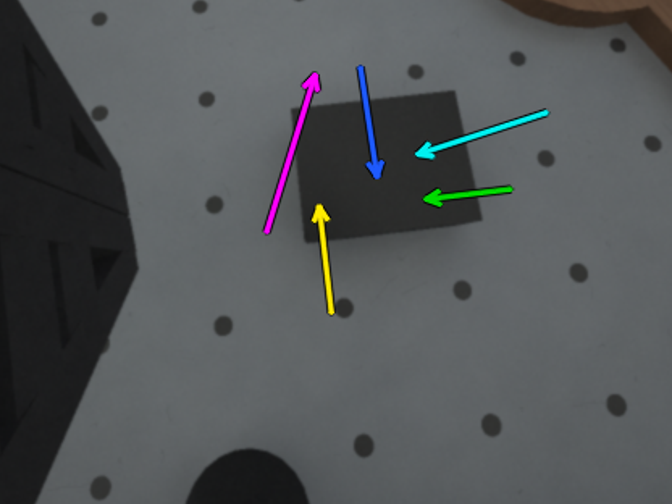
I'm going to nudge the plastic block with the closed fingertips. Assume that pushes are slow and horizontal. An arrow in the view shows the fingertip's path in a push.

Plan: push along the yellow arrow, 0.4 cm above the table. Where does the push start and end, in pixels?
From (331, 312) to (319, 207)

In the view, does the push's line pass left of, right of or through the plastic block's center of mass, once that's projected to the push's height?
Left of it

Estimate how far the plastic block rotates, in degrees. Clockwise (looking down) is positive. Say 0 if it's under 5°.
32
